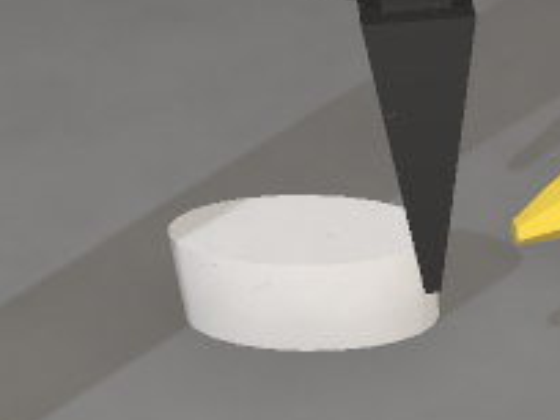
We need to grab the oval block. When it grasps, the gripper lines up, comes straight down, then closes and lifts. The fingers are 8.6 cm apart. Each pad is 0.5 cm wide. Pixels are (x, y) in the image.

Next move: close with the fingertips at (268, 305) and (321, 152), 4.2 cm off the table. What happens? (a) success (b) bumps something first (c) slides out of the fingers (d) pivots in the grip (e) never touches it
e
